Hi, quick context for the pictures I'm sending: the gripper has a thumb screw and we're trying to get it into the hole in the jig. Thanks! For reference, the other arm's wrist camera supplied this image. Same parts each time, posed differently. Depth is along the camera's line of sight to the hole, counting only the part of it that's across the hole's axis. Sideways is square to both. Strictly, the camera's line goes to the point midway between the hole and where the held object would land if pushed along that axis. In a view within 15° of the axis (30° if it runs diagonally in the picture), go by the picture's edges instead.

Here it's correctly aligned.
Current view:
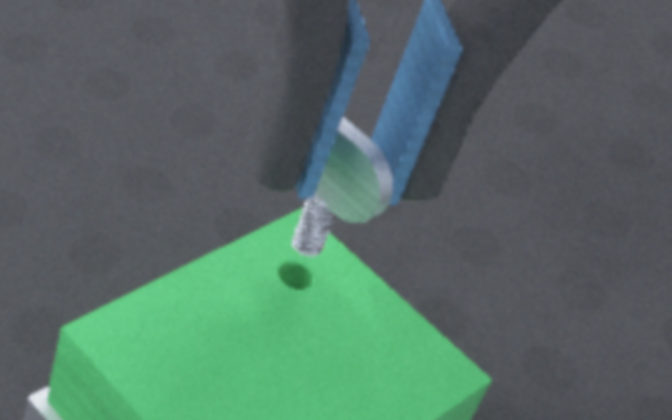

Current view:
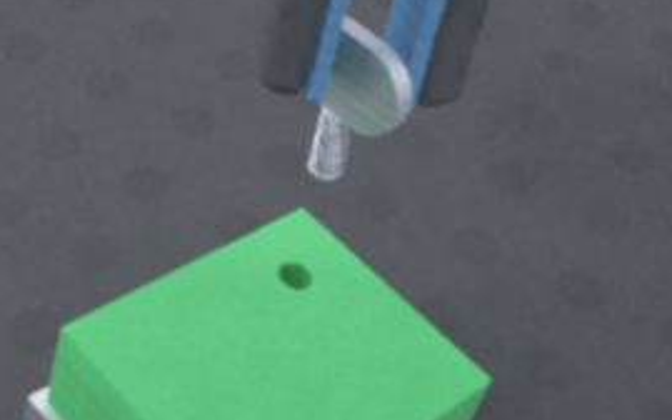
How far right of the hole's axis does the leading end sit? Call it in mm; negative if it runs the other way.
-1.4
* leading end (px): (325, 168)
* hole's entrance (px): (296, 275)
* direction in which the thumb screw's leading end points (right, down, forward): [-0.11, 0.77, 0.63]

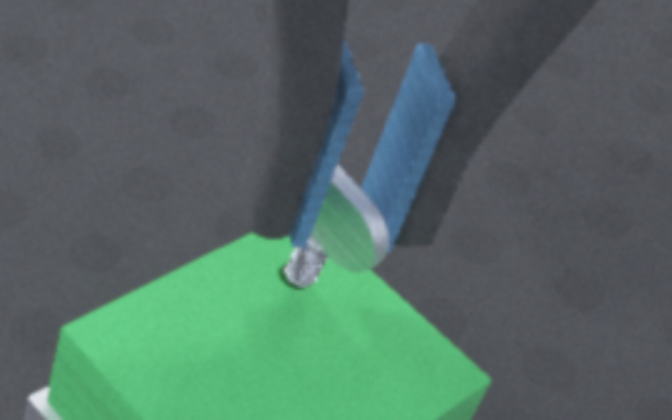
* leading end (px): (301, 273)
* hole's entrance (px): (296, 275)
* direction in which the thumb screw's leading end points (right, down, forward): [-0.18, 0.61, 0.77]

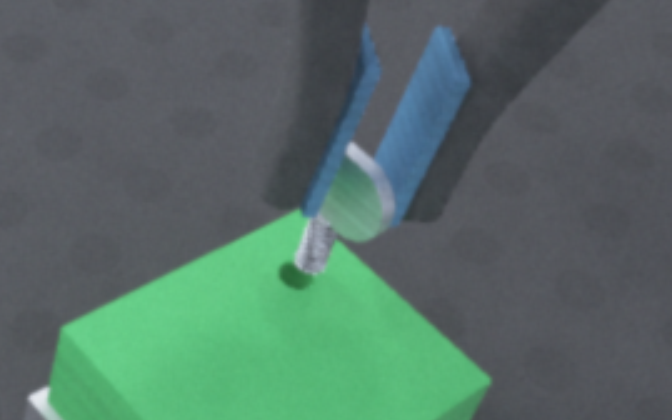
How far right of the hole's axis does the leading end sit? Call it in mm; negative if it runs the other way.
1.3
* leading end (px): (310, 263)
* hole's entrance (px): (296, 275)
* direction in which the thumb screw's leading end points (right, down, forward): [-0.18, 0.76, 0.62]
